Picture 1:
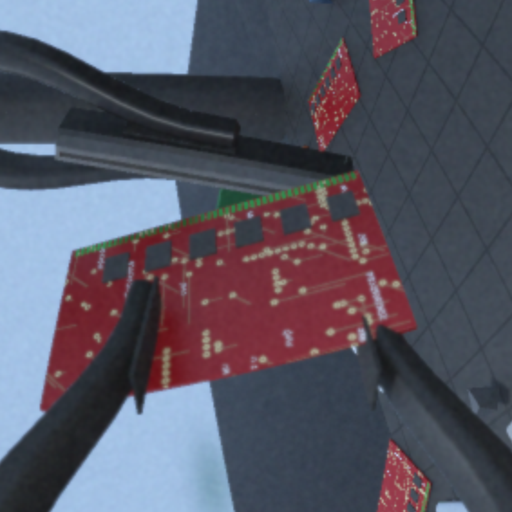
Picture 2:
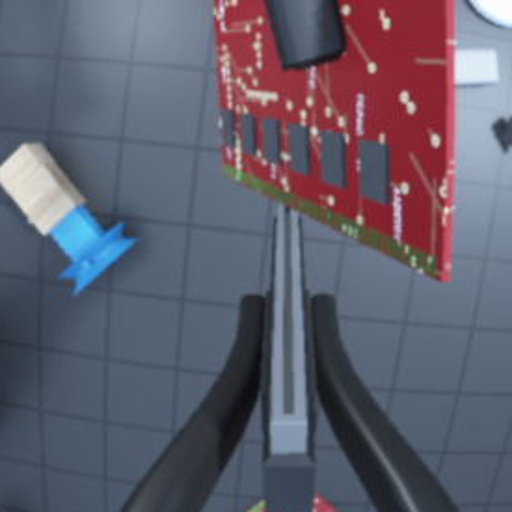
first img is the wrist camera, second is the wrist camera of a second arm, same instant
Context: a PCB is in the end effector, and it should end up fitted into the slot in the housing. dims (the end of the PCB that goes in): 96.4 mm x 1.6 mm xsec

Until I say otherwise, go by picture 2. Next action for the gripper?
Tilt the PCB's back end 2 degrees right and 6 degrees toward the camera, pivoting on its leading end. Roll it 27 degrees clockwise, as seen from its back end. Move the PCB 4 mm left and 4 mm toward the camera. Then push it straight in.
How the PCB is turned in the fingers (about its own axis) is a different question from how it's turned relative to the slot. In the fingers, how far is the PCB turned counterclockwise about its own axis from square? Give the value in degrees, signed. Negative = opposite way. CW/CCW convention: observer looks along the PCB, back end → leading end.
15
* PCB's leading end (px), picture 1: [208, 213]
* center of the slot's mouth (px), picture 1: [202, 178]
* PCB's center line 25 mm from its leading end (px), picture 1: [210, 268]
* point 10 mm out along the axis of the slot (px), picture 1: [198, 196]
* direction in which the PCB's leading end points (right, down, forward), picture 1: [-0.07, -0.62, 0.78]
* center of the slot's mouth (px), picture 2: [287, 271]
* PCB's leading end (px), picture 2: [303, 213]
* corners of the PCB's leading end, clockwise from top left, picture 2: [226, 177], [231, 176], [439, 276], [432, 278]
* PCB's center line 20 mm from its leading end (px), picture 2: [299, 125]
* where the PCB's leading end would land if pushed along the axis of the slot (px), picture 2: [302, 263]
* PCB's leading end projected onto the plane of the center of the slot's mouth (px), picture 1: [212, 188]
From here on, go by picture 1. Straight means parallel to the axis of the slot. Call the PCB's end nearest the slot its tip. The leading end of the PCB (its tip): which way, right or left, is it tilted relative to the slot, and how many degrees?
Left, 7°
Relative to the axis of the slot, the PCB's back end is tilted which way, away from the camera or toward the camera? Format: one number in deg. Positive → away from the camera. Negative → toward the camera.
-2
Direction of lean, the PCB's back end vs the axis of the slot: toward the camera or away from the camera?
toward
